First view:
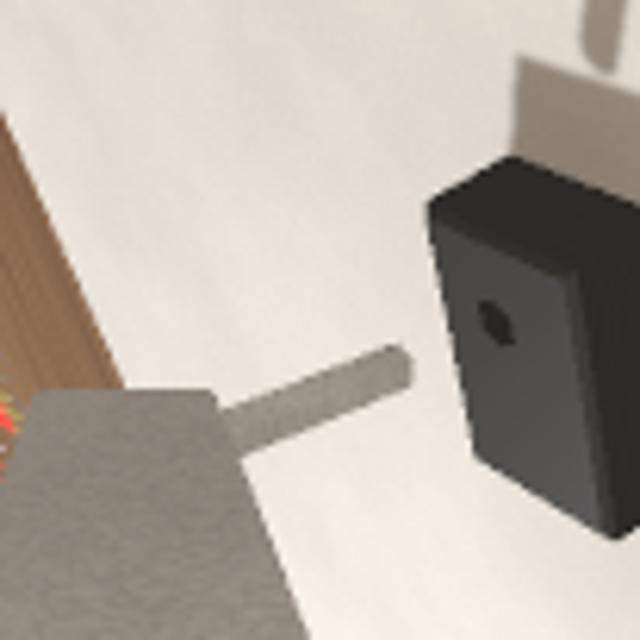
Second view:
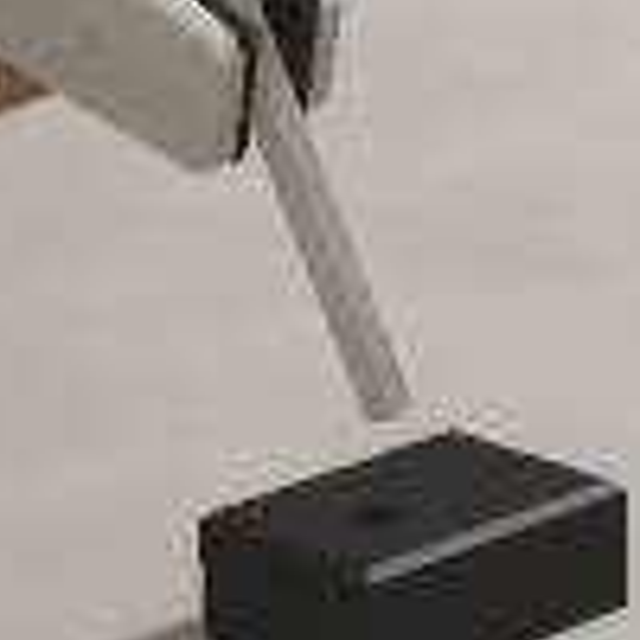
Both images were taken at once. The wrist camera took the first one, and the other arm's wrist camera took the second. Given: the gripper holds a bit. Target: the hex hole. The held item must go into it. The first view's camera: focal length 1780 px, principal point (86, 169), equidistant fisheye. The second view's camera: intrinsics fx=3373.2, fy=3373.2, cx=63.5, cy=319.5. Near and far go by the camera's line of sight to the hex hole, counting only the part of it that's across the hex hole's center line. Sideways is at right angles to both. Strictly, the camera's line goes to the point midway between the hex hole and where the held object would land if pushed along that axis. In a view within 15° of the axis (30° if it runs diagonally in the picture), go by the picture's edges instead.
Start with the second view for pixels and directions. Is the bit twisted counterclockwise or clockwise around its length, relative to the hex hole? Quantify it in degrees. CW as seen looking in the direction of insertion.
Can't tell exactly from this view: probably between 8 deg clockwise and 21 deg counterclockwise. I'd look again from closer, or from another side.

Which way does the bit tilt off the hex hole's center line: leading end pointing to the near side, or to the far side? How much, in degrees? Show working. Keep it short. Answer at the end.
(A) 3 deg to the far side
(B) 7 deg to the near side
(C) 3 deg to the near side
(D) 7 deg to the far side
If it were straight, the bit would be seen about 71° from end-on
It's seen about 68° from end-on
Its back end leans 71 - 68 = 3° to the near side, so its leading end points to the far side
Answer: A
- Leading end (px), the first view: (399, 365)
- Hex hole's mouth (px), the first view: (496, 324)
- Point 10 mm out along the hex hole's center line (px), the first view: (419, 371)
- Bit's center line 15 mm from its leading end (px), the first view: (287, 411)
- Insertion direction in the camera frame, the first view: [0.84, -0.42, 0.33]
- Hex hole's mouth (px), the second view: (376, 516)
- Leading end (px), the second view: (389, 411)
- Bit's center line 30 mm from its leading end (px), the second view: (272, 109)
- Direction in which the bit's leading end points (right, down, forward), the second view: [0.37, 0.88, 0.31]
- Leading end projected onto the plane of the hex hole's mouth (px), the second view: (393, 522)
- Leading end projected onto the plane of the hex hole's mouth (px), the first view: (481, 316)

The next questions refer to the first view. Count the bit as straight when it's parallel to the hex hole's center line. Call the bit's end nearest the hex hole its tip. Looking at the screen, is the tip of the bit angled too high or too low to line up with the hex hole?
Too low

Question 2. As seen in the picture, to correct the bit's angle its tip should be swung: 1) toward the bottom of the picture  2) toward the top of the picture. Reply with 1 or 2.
2
